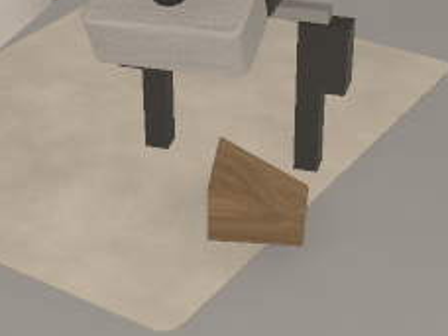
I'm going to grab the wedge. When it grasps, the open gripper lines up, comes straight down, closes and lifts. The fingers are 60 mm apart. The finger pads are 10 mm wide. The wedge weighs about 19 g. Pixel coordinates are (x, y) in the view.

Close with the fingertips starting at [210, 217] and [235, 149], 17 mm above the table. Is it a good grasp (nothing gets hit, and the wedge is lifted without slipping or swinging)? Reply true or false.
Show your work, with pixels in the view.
Way in: clear.
The fingers overlap it by 10 mm from their tips.
Width at the pads: 46 mm
Once gripped, the pads press on it head-on.
Weight: about 19 g
Center of mass: [247, 197], 12 mm horizontally from the middle of where it's gripped
The pads can hold that.
Answer: true
